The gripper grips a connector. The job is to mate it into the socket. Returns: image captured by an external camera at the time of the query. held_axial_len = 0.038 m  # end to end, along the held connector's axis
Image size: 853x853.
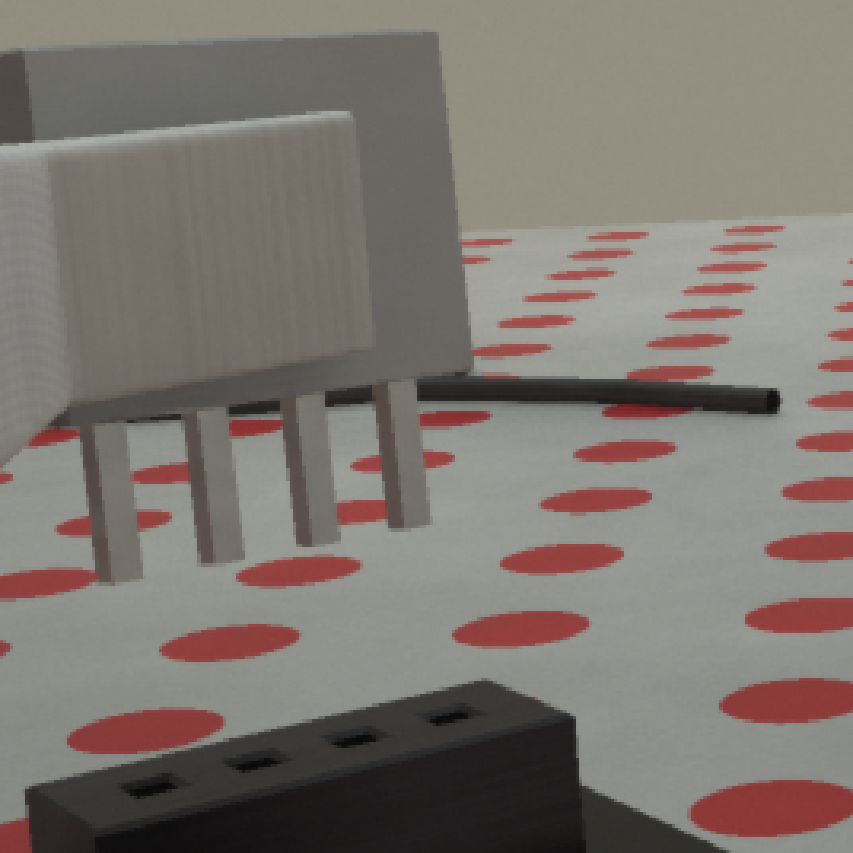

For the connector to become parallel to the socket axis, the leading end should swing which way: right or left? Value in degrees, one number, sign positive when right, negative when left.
-1
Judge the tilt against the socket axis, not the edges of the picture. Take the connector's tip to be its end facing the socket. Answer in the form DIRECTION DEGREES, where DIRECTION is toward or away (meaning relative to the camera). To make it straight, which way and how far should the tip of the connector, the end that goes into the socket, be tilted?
away 6
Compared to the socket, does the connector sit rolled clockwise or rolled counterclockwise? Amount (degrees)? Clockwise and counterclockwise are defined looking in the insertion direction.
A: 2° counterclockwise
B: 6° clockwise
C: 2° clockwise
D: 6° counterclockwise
D
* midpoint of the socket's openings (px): [307, 748]
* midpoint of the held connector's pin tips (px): [271, 553]
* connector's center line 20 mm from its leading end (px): [239, 285]
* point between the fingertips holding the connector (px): [295, 225]
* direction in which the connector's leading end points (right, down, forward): [0.09, 0.99, 0.09]
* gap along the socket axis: 15.6 mm
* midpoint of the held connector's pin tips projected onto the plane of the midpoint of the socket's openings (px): [290, 754]
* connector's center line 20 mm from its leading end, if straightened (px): [245, 287]
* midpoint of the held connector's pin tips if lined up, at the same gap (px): [288, 548]
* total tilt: 6°
